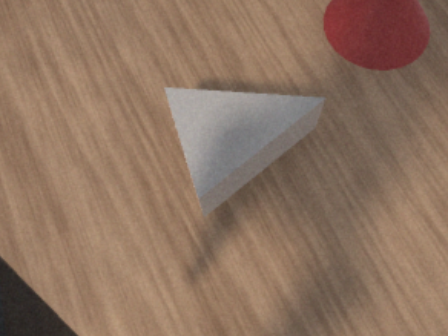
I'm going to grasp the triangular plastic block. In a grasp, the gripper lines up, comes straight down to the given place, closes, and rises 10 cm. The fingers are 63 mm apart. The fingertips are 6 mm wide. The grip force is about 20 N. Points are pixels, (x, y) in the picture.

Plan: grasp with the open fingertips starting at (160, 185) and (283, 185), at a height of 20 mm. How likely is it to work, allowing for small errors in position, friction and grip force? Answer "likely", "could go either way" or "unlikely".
could go either way
